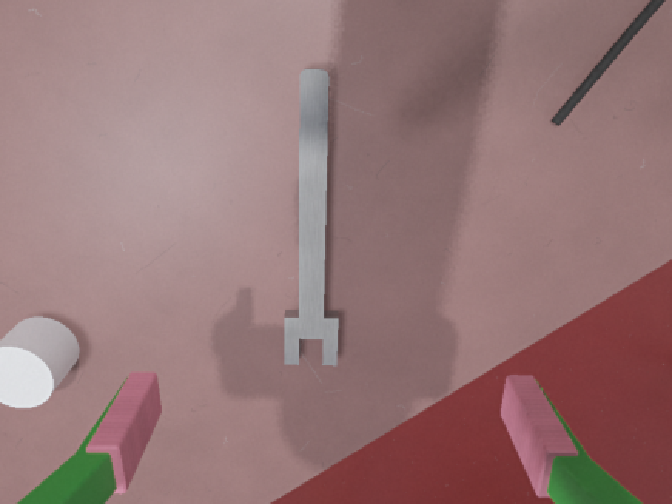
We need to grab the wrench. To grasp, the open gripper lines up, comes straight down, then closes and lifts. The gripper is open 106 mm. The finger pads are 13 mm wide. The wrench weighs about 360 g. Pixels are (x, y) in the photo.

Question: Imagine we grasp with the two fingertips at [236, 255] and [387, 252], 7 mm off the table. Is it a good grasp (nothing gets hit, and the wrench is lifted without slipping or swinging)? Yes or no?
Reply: Yes
